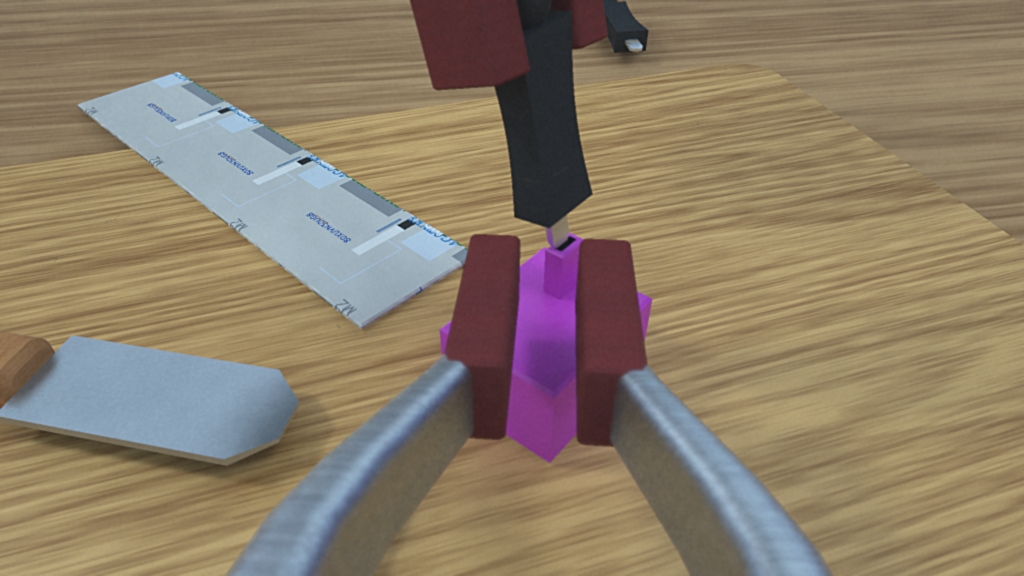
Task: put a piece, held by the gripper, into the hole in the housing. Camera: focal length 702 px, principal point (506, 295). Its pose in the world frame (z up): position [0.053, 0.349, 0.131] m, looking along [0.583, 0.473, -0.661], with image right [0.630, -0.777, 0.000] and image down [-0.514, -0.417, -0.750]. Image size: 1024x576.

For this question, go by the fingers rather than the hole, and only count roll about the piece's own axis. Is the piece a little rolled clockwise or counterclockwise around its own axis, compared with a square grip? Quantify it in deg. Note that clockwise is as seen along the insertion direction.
clockwise, 3°
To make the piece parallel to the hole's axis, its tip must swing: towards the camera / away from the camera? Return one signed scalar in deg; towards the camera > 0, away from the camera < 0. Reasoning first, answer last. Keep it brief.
If it were straight, the piece would be seen about 53° from end-on
It's seen about 57° from end-on
Its rear end leans 57 - 53 = 4° away from the camera, so its tip points towards the camera
=> -4
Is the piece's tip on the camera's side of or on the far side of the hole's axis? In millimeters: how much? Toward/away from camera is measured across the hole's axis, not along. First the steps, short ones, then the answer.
Tip at (559, 243), hole at (565, 243)
Gap along the axis ≈ 0.7 mm
Pushed straight in, it lands at (559, 245)
Its miss has a component of 2.4 px towards the camera
Scale that way ≈ 2.83 px/mm
Offset = 2.4 / 2.83 = 0.8 mm
=> camera's side, 0.8 mm
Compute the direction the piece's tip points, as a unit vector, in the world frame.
[0.05, -0.18, -0.98]
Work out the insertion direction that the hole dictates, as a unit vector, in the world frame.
[0.00, 0.00, -1.00]
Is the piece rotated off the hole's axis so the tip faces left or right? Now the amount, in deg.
right, 10°
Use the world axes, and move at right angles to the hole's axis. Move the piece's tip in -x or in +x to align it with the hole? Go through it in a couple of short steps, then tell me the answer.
Move right ≈ 1.3 mm, along [0.55, -0.83, 0.00]
Move away from the camera ≈ 0.8 mm, along [0.83, 0.55, 0.00]
x: 1.3 × 0.55 + 0.8 × 0.83 = 1.4 mm
=> +x
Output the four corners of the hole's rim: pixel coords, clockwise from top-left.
(553, 248), (569, 235), (577, 239), (561, 252)
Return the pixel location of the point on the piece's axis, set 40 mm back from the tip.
(530, 57)
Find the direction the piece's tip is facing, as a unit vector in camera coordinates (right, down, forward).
[0.17, 0.78, 0.60]
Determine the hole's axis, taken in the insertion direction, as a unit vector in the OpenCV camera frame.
[0.00, 0.75, 0.66]
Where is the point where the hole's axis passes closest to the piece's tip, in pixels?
(565, 241)
